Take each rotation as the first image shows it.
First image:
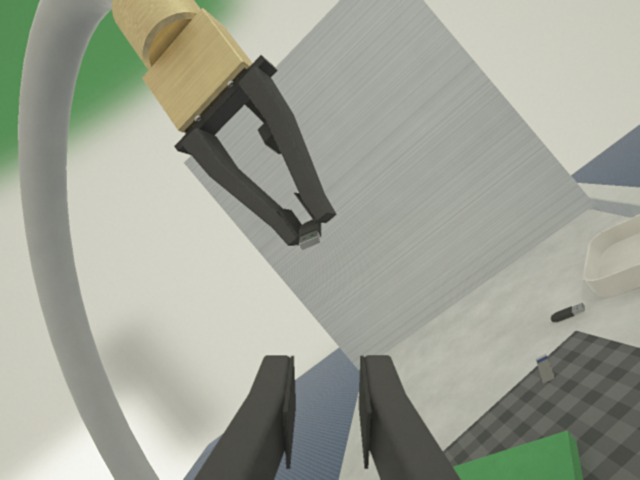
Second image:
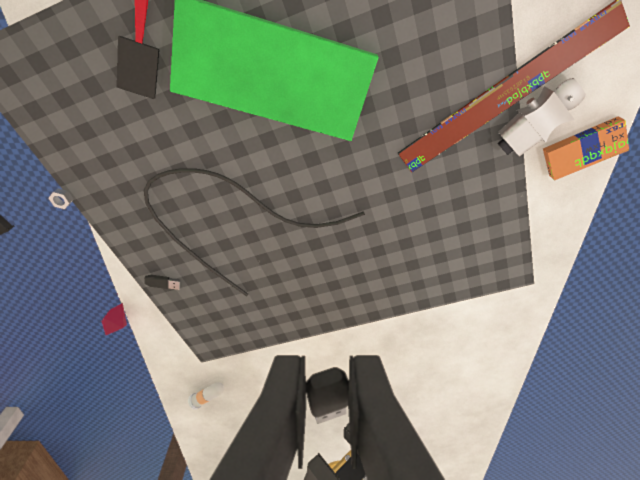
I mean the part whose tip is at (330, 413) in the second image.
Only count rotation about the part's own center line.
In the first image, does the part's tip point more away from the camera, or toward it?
Toward

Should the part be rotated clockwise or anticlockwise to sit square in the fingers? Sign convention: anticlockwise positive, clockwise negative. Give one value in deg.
18.0

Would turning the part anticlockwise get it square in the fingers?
Yes
